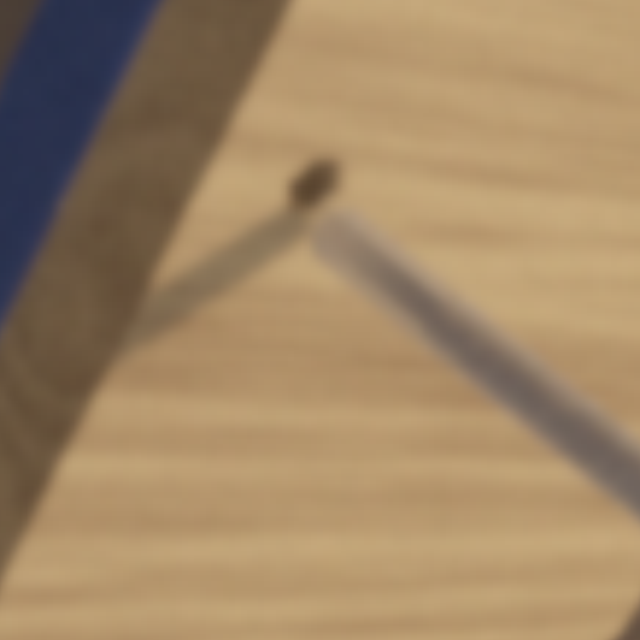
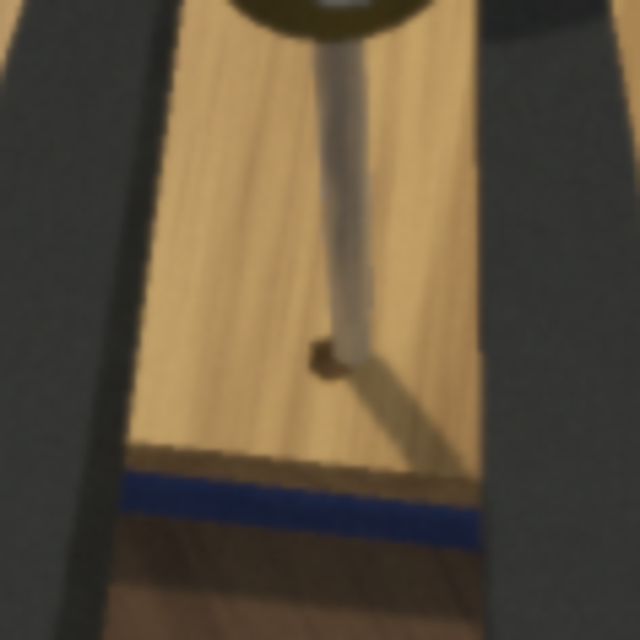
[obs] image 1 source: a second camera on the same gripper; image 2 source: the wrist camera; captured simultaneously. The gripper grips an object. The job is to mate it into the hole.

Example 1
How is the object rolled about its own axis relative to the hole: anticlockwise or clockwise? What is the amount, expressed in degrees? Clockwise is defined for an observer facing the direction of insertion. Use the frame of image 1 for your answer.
Can't tell exactly from this view: somewhere between 7° clockwise and 23° anticlockwise. A closer look or another angle would help.
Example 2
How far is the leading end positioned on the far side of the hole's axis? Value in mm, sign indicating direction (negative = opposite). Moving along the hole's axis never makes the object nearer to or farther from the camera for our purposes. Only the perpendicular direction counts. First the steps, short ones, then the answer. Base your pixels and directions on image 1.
Image 1: leading end at [330, 229], hole at [315, 187]
Image 2: leading end at [352, 347], hole at [331, 359]
Let g be the gap along the axis, d the offset away from image 1's camera, and s the offset downward in image 1
s ≈ 1.4 mm
In image 1 it looks 2.1 mm out along the axis: 0.81 g + 0.58 d = 2.1
In image 2 it looks 1.8 mm across the axis (right is positive): 0.56 d + 0.83 s = 1.8
Solving: g = 1.8 mm, d = 1.1 mm
Answer: 1.1
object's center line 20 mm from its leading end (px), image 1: [566, 421]
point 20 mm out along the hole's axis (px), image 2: [326, 271]
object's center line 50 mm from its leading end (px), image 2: [341, 98]
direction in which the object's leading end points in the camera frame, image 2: [-0.07, 0.54, 0.84]
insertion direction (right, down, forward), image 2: [-0.07, 0.54, 0.84]
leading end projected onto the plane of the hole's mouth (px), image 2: [353, 354]
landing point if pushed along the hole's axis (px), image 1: [310, 213]
